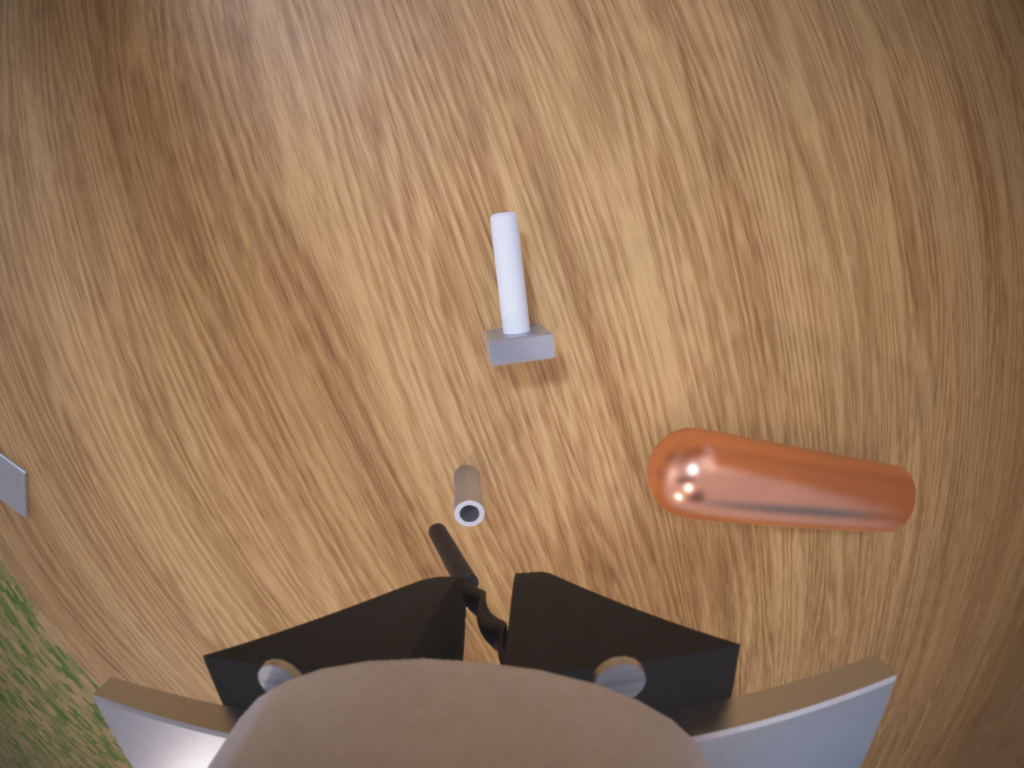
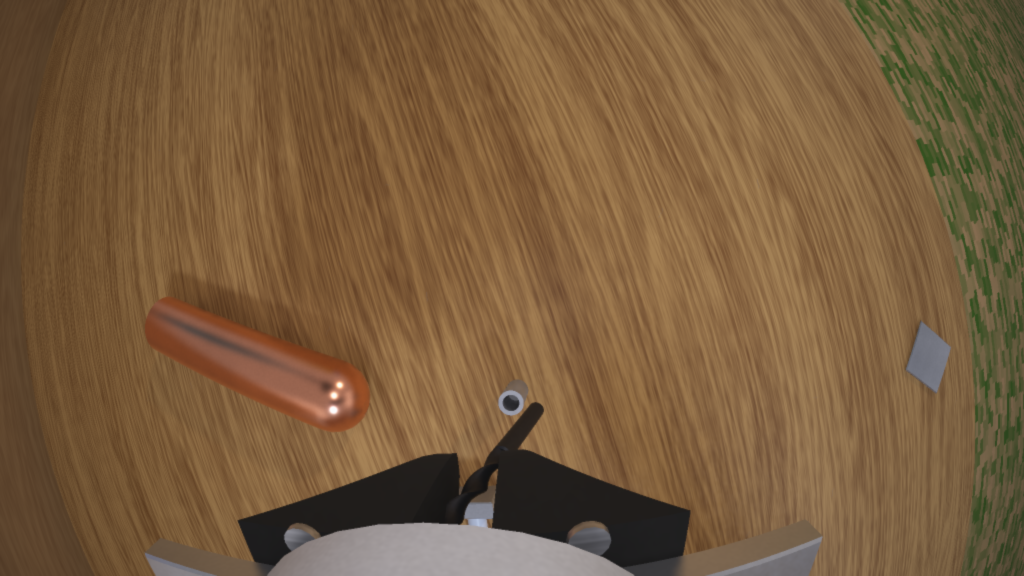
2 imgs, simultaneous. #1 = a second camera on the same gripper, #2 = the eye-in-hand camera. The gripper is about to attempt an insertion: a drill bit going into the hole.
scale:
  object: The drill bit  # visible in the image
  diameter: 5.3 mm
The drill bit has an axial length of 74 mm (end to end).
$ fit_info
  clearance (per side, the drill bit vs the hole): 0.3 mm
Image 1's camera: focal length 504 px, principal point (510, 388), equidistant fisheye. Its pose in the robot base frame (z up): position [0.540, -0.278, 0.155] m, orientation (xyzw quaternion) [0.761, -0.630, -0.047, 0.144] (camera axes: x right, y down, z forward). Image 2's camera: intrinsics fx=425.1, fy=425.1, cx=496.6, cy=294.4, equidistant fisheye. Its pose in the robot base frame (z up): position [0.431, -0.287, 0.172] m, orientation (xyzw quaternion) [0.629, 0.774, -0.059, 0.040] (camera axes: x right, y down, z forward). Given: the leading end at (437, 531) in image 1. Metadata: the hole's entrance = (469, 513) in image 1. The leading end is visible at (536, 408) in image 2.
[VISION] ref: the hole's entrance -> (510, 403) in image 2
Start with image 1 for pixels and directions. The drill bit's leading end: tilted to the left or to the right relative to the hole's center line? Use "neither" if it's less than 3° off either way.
left

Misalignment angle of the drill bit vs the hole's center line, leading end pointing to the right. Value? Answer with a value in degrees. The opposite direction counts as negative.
-13.0

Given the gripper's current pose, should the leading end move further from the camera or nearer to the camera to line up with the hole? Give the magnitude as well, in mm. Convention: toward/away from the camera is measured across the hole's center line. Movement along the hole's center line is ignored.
0.4 mm nearer

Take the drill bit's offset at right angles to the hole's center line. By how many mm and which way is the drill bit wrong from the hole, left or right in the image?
9.4 mm left

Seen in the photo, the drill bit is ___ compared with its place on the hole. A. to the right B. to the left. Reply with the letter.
B

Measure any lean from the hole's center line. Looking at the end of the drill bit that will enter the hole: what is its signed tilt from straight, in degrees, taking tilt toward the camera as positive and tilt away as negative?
-10.2°

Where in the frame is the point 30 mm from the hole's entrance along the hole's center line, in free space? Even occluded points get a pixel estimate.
(474, 574)

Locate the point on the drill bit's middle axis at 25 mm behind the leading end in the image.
(458, 569)

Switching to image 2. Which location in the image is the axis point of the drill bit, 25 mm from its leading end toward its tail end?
(511, 441)

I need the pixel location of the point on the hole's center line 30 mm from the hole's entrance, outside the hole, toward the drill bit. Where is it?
(499, 424)

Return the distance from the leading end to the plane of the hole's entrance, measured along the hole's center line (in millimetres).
8.9

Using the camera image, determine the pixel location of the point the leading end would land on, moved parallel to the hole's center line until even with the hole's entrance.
(537, 403)

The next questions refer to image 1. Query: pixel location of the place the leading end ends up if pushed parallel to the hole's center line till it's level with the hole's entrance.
(437, 515)

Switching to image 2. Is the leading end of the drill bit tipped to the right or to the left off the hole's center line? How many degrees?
13.4° right
